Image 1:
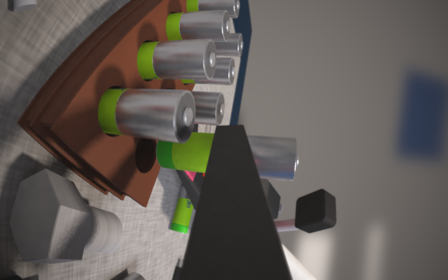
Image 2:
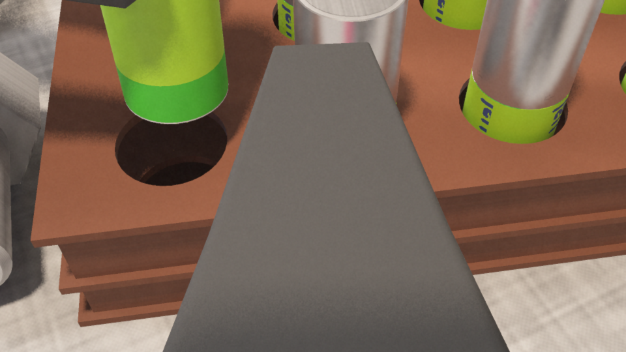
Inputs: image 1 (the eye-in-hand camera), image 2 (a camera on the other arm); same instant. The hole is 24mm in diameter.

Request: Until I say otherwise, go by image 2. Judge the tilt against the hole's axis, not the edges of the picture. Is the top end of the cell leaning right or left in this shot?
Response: Right.
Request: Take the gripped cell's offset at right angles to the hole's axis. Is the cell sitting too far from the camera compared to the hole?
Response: Yes
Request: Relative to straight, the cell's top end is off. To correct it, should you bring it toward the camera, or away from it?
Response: toward
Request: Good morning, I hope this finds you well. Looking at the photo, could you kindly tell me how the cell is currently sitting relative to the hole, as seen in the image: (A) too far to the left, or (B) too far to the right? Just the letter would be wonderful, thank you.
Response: B
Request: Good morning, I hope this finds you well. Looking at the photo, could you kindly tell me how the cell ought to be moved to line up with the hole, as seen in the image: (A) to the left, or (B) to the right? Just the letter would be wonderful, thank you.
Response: A
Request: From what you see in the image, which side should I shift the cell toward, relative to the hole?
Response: The left
